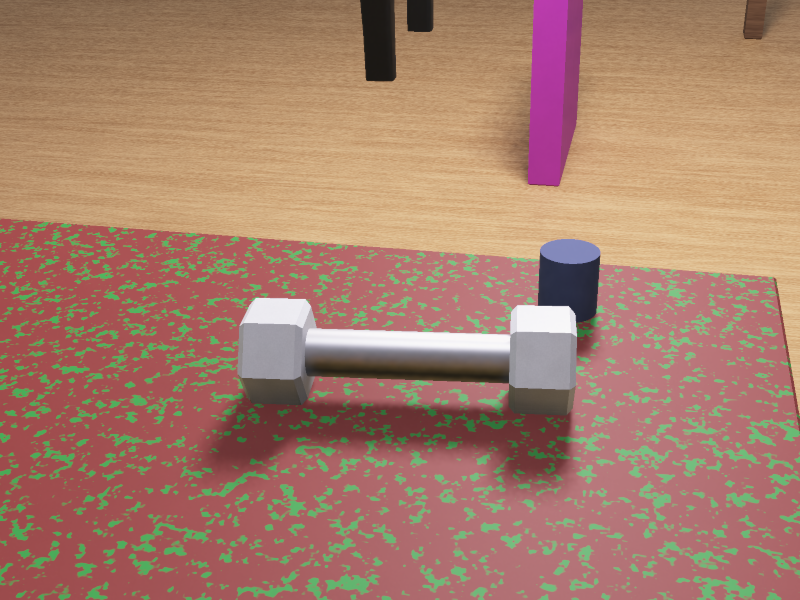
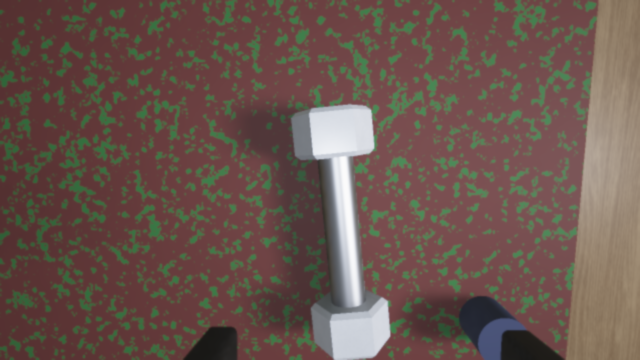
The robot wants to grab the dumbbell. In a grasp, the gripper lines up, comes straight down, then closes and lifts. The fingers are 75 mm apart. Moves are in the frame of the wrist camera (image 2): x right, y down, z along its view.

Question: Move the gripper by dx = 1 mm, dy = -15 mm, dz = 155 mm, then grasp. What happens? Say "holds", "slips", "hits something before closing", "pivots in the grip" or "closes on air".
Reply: holds

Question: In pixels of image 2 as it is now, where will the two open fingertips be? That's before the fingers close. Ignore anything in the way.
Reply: [286, 227] and [394, 228]
